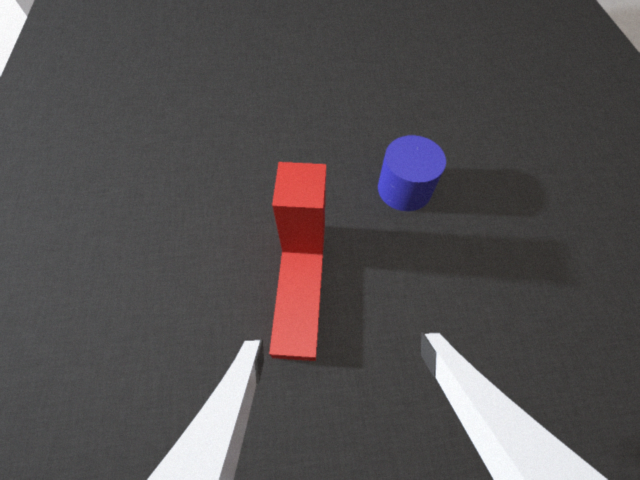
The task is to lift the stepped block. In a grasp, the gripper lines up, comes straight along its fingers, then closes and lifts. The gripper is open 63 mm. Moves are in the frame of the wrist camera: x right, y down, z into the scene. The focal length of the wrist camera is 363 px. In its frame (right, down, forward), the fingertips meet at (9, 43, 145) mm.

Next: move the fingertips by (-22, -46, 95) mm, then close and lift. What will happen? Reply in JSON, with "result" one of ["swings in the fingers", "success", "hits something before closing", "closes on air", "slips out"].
{"result": "success"}

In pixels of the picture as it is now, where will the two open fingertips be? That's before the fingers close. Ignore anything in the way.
(252, 236) and (347, 232)

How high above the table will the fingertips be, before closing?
19 mm

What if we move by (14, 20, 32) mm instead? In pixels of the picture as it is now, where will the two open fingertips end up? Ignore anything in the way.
(302, 372) and (431, 366)

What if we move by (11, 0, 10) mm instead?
(294, 342) and (441, 336)
